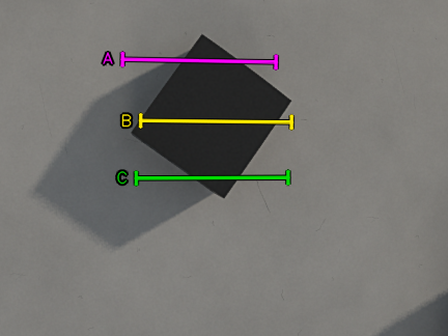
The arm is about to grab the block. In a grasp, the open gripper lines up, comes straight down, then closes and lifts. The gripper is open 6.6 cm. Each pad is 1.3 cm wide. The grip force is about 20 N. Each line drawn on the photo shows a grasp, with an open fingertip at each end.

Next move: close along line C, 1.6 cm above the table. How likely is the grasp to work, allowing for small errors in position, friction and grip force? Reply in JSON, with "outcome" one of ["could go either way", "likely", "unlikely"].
{"outcome": "unlikely"}
